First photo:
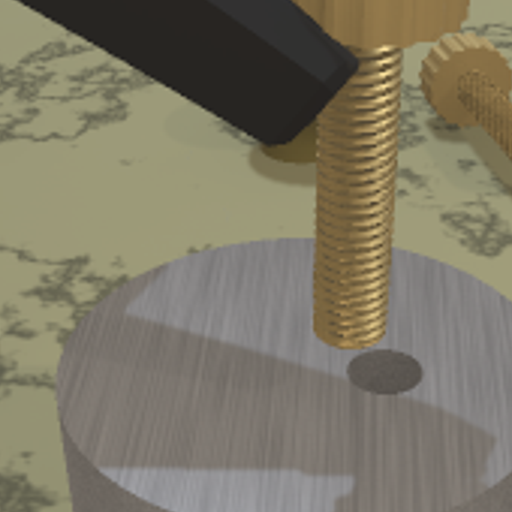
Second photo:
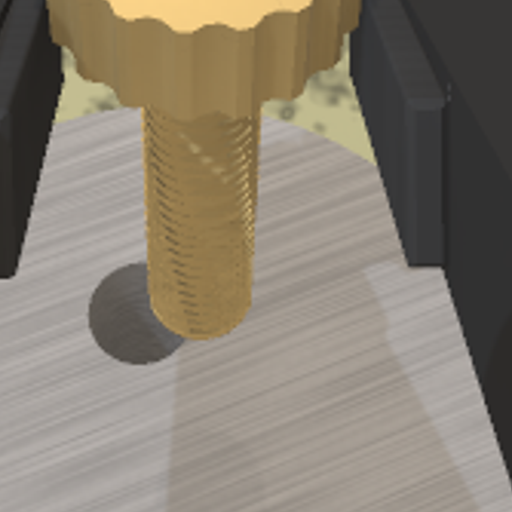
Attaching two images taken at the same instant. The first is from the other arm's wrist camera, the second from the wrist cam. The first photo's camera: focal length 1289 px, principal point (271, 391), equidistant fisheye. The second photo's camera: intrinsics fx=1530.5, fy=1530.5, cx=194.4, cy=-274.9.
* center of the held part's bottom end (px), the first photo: (349, 329)
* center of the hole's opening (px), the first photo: (385, 371)
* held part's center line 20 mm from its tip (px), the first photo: (355, 197)
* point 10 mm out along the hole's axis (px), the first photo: (387, 311)
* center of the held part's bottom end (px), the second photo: (200, 292)
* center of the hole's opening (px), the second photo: (141, 312)
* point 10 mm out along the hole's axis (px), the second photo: (136, 262)
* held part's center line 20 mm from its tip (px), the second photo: (201, 173)
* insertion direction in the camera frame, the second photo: [0.02, 0.74, 0.68]
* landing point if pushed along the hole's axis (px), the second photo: (201, 342)
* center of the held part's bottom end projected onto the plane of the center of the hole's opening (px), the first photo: (347, 390)
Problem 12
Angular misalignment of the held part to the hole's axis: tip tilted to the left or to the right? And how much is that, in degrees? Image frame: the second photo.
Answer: 1° left
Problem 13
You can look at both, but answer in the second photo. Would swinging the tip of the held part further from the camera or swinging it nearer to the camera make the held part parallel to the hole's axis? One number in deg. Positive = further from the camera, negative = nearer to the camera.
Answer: 1
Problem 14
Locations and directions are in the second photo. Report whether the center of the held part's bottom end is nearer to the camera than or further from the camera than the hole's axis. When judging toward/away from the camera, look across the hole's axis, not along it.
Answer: nearer
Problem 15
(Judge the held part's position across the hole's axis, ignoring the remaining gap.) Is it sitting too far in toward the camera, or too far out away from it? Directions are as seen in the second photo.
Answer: Too far in toward the camera
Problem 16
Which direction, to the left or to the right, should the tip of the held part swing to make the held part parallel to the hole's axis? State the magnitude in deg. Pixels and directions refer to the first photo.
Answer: 1° right
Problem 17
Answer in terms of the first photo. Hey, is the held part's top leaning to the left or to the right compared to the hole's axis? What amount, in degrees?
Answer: 1° right
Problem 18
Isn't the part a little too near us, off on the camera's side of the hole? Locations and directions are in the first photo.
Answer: Yes
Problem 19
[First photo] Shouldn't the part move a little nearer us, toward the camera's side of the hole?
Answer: No
